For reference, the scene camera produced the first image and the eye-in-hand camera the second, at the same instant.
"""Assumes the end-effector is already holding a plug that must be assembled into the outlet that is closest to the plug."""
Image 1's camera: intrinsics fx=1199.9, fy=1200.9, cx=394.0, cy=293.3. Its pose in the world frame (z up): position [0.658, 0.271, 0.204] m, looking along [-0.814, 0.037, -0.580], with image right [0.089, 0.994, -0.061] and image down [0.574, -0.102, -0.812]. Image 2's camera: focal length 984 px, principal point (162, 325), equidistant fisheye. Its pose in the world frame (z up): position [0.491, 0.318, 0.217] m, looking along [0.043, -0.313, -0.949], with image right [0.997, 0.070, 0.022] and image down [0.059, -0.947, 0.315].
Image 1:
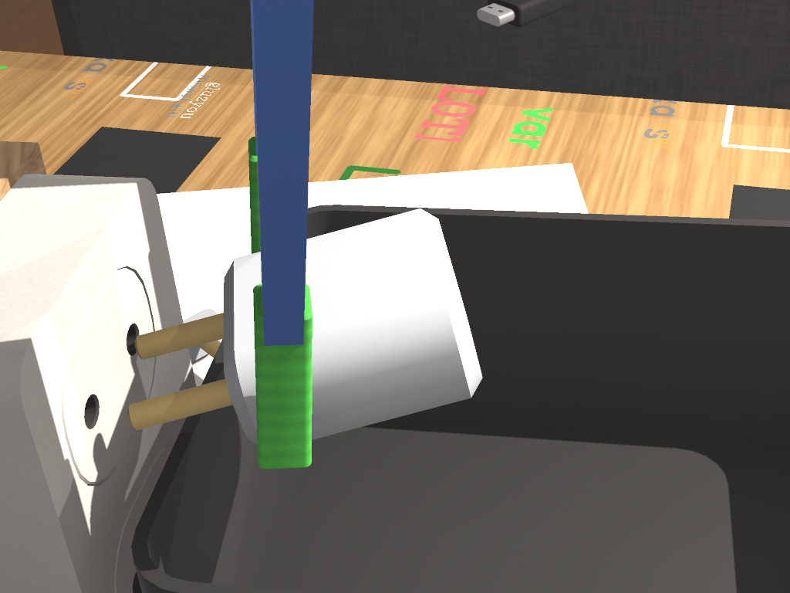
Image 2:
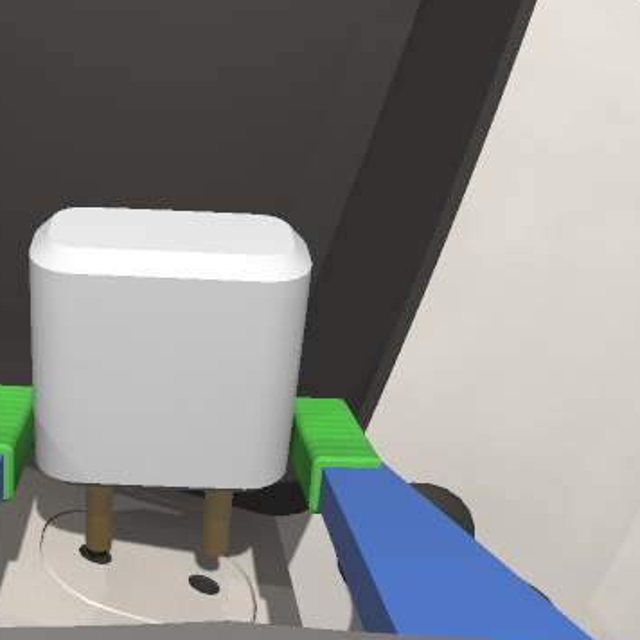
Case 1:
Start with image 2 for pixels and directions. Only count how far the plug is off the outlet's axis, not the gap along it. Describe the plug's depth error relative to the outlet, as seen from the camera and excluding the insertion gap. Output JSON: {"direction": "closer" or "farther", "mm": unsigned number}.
{"direction": "farther", "mm": 1.4}
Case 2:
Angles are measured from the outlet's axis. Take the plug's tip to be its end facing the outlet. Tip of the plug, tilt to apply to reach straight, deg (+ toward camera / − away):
14°
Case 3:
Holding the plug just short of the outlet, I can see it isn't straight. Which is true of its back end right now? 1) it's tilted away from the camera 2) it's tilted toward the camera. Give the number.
2
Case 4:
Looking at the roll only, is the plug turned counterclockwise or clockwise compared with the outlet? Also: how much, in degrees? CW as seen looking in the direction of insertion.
0°
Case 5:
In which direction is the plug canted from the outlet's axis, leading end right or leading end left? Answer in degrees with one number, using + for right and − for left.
14
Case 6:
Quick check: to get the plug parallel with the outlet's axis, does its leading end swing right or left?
Left
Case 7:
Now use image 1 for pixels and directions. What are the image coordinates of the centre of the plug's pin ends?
(134, 381)
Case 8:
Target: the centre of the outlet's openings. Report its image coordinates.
(113, 374)
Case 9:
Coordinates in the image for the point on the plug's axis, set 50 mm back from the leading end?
(422, 304)
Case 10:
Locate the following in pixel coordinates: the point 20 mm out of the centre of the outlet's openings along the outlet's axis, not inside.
(227, 382)
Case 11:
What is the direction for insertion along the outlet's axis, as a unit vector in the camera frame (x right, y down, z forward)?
[-0.98, -0.05, 0.18]
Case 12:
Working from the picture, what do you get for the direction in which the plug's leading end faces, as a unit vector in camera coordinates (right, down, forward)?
[-0.97, 0.26, 0.04]
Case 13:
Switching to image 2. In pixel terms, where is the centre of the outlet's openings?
(150, 569)
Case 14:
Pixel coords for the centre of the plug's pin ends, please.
(156, 548)
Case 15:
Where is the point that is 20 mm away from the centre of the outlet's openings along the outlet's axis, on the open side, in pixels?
(191, 467)
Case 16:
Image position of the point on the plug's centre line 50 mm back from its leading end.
(169, 271)
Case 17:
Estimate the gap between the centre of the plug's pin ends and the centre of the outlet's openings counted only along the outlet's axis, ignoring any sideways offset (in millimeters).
3.5 mm
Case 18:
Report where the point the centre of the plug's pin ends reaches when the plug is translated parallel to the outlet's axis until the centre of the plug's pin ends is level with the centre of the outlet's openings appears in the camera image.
(149, 564)
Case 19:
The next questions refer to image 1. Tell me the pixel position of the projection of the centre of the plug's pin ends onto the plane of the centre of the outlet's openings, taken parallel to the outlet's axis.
(115, 380)
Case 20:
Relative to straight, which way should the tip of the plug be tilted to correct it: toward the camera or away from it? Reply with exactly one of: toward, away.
away
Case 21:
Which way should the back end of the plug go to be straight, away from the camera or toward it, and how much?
Toward the camera, 6 degrees.
